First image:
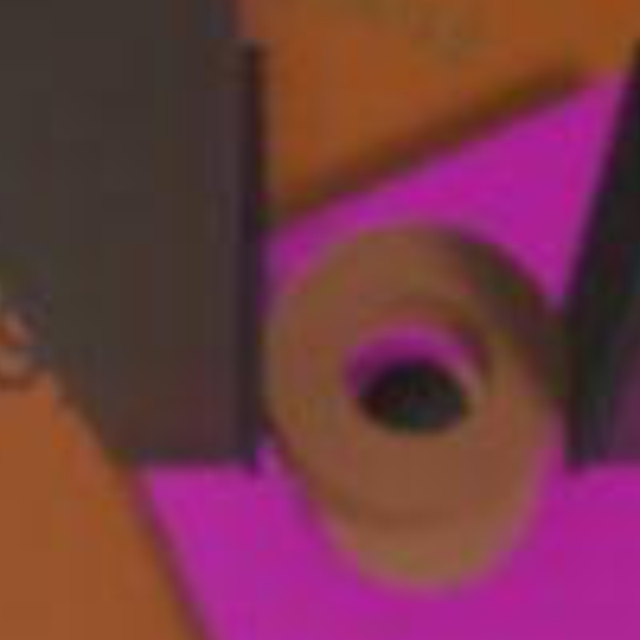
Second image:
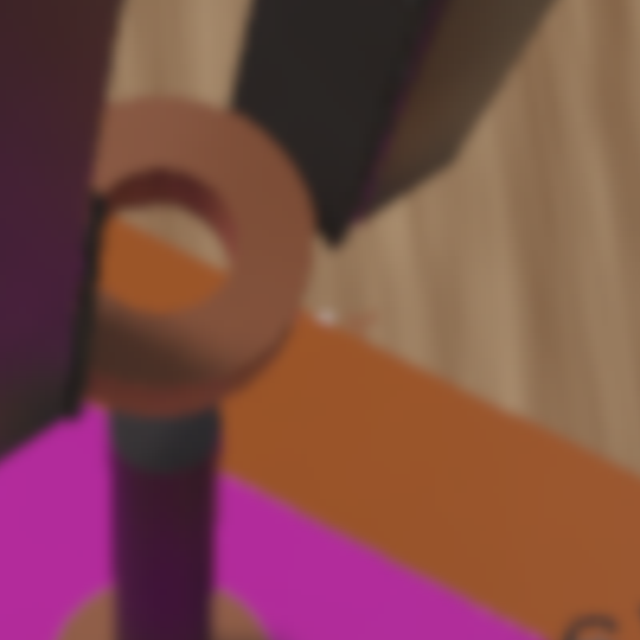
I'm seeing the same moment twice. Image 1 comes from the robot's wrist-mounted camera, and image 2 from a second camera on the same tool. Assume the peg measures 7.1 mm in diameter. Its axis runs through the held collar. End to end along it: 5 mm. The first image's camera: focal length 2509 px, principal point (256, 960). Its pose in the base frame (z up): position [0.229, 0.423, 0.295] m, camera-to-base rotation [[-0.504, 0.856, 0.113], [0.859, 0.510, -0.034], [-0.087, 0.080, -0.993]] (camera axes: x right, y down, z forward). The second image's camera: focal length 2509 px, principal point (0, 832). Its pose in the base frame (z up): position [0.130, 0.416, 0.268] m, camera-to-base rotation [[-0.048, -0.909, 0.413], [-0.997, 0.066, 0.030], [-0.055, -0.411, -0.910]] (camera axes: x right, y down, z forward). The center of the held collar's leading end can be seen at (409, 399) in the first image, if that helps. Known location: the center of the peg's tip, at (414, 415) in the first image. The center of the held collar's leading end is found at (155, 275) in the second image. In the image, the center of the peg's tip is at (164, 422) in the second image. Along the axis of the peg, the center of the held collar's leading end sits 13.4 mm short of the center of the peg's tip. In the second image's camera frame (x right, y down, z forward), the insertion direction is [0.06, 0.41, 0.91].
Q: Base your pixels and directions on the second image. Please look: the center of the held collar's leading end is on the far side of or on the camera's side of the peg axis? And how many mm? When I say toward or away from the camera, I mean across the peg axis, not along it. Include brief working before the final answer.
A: Leading end at (155, 275), peg at (164, 422)
Gap along the axis ≈ 13.4 mm
Pushed straight on, it lands at (154, 412)
Its miss has a component of 10.0 px away from the camera
Scale that way ≈ 14.08 px/mm
Offset = 10.0 / 14.08 = 0.7 mm
=> 0.7 mm to the far side
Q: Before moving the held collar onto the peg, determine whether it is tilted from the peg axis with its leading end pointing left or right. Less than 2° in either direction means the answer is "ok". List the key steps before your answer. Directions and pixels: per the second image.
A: Leading end at (155, 275)
10 mm back along its center line: (168, 200)
If it were straight, that would be at (155, 156)
The difference has a component of 13.0 px right
At about 19.51 px/mm, that's 13.0 / 19.51 = 0.7 mm
Its tail end leans asin(0.7 / 10) = 4° that way, so its leading end points left
=> Left
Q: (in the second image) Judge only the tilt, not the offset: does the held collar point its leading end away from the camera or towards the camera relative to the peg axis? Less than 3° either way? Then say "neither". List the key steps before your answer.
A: Leading end at (155, 275)
10 mm back along its center line: (168, 200)
If it were straight, that would be at (155, 156)
The difference has a component of 39.5 px towards the camera
At about 15.67 px/mm, that's 39.5 / 15.67 = 2.5 mm
Its tail end leans asin(2.5 / 10) = 14° that way, so its leading end points away from the camera
=> Away
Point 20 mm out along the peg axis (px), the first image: (405, 364)
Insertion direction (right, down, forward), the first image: [0.09, -0.08, 0.99]
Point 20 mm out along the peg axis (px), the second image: (166, 209)
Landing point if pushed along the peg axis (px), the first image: (415, 431)
